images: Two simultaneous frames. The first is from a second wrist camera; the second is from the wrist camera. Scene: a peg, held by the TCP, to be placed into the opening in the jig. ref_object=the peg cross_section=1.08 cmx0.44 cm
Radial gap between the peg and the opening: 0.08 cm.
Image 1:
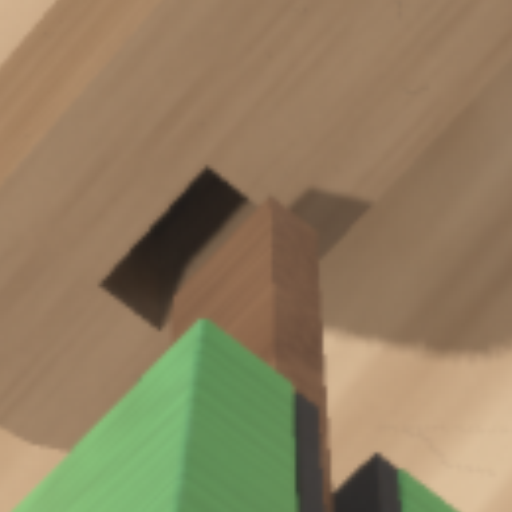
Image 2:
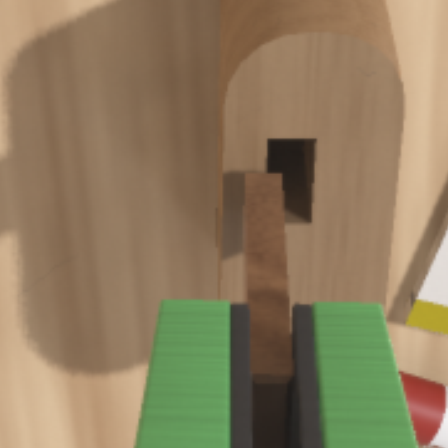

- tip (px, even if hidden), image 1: (244, 260)
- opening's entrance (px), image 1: (183, 249)
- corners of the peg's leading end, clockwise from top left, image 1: (271, 202), (303, 228), (217, 316), (185, 291)
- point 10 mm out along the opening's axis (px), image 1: (184, 304)
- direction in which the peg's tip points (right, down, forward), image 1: [0.00, -0.52, 0.86]
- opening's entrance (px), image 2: (289, 182)
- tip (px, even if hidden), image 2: (262, 209)
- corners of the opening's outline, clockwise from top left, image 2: (267, 138), (316, 138), (311, 224), (264, 224)
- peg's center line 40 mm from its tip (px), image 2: (268, 395)
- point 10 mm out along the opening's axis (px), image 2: (293, 226)
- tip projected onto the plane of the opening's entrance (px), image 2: (261, 201)
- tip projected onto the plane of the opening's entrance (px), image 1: (243, 250)
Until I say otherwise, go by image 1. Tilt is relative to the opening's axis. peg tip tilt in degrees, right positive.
2
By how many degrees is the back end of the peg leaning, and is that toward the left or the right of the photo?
2°, toward the left.
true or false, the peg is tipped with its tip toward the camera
true
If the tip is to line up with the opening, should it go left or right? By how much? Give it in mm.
left, 4.4 mm
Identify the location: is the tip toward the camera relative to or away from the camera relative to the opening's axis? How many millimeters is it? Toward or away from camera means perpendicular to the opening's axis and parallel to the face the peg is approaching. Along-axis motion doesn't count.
away, 0.3 mm
